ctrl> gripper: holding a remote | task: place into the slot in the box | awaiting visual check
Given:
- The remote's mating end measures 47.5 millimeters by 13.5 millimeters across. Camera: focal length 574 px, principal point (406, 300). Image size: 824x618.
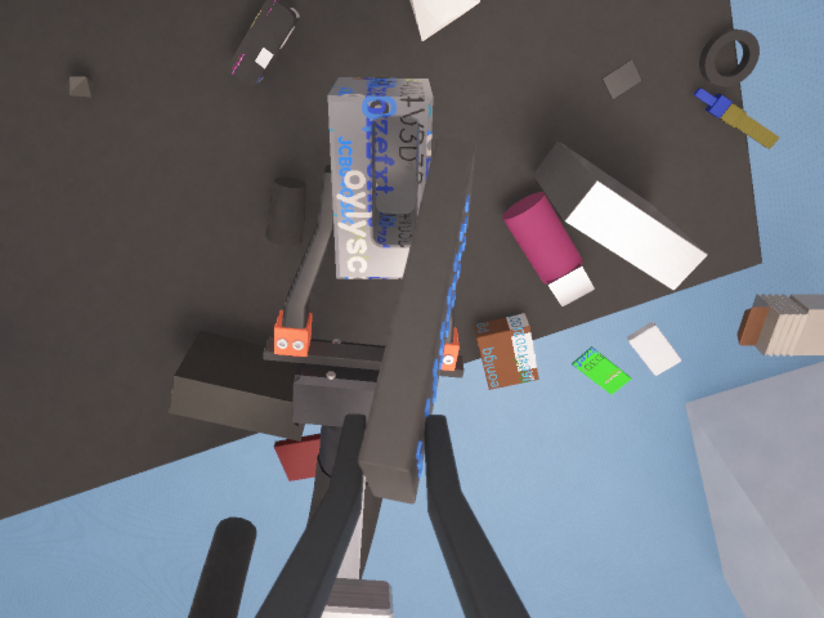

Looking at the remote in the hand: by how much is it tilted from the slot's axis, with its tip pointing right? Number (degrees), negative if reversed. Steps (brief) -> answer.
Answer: Tip at (453, 184)
50 mm back along its center line: (428, 302)
If it were straight, that would be at (467, 239)
The difference has a component of 43.5 px left
At about 3.23 px/mm, that's 43.5 / 3.23 = 13.5 mm
Its tail end leans asin(13.5 / 50) = 16° that way, so its tip points right
=> 16

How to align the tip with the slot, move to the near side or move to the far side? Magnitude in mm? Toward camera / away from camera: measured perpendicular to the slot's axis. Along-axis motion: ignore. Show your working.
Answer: Tip at (453, 184), slot at (395, 185)
Gap along the axis ≈ 16.1 mm
Pushed straight in, it lands at (450, 171)
Its miss has a component of 7.2 px to the near side
Scale that way ≈ 2.46 px/mm
Offset = 7.2 / 2.46 = 2.9 mm
=> Far side, 2.9 mm

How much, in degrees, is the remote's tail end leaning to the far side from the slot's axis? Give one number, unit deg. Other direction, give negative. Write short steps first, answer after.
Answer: If it were straight, the remote would be seen about 19° from end-on
It's seen about 50° from end-on
Its tail end leans 50 - 19 = 31° to the far side, so its tip points to the near side
=> 31

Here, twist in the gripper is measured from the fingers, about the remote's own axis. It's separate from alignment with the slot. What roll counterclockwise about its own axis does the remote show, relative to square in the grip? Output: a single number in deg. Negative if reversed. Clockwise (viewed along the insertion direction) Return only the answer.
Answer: 3

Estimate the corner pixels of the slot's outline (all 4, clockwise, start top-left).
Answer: (370, 117), (420, 118), (416, 246), (372, 245)

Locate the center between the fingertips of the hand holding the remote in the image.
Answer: (395, 428)

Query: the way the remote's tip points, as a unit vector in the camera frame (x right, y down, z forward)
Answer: [0.20, -0.86, 0.46]

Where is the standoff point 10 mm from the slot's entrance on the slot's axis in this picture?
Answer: (394, 194)

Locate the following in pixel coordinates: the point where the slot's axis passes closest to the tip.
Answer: (394, 199)
